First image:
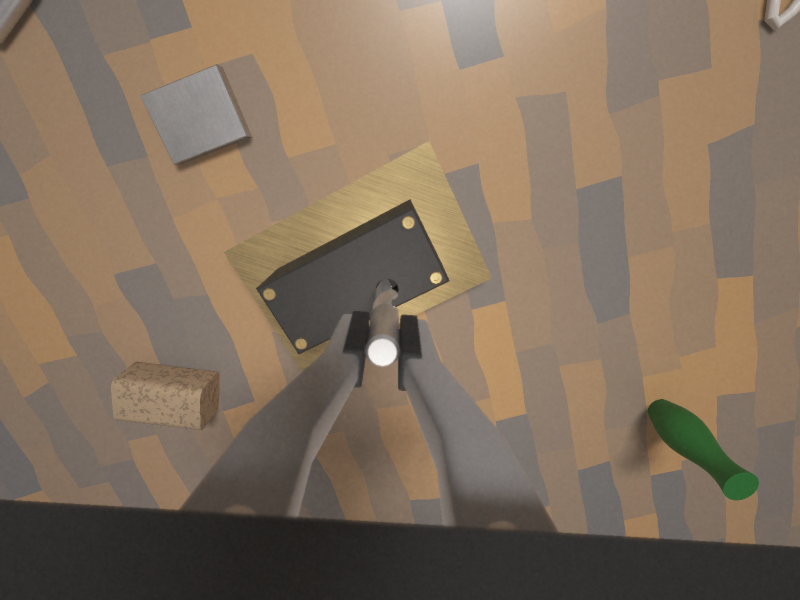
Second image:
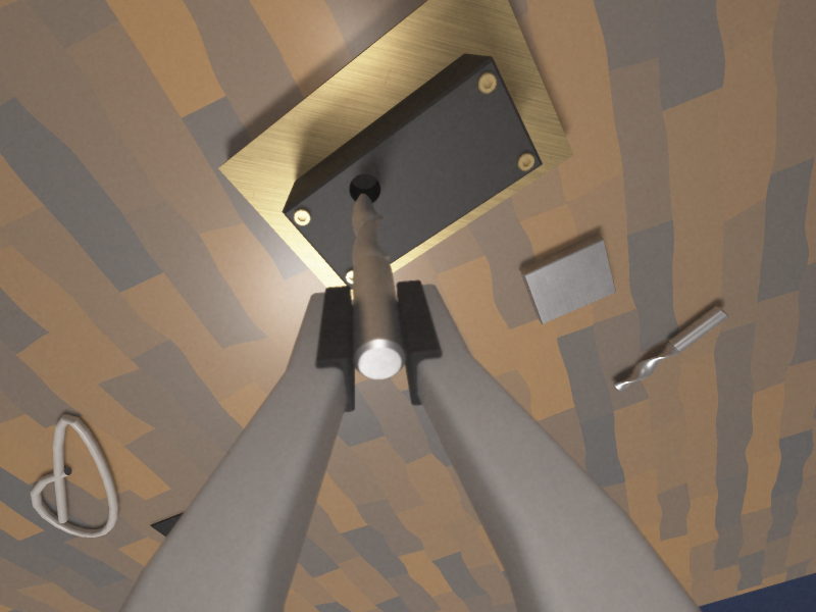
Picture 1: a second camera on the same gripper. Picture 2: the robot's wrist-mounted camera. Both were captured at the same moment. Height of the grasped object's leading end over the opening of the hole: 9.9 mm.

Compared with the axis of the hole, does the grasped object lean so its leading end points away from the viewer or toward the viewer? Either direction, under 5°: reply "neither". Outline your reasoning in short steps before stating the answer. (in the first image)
Leading end at (386, 288)
50 mm back along its center line: (384, 319)
If it were straight, that would be at (384, 327)
The difference has a component of 7.1 px toward the viewer
At about 2.48 px/mm, that's 7.1 / 2.48 = 2.9 mm
Its tail end leans asin(2.9 / 50) = 3° that way, so its leading end points away from the viewer
So: neither
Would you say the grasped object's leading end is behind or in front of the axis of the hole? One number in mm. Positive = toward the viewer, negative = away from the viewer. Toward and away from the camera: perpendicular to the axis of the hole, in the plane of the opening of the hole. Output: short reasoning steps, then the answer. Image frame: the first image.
The first image: leading end at (386, 288), hole at (387, 289)
The second image: leading end at (366, 207), hole at (365, 189)
Let g be the gap along the axis, d the offset away from the first image's camera, and s the offset to the right in the first image
s ≈ -0.1 mm
In the first image it looks -0.4 mm out along the axis: 0.29 g + 0.96 d = -0.4
In the second image it looks 6.1 mm out along the axis: 0.28 g - 0.96 d + 0.01 s = 6.1
Solving: g = 10.0 mm, d = -3.4 mm
So: +3.4
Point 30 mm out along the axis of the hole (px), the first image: (385, 309)
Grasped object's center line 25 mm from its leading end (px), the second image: (369, 238)
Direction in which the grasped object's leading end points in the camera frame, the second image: [-0.11, -0.57, 0.81]
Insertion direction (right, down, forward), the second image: [-0.10, -0.52, 0.85]
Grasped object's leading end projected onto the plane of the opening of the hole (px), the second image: (366, 198)
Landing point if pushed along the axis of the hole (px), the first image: (387, 283)
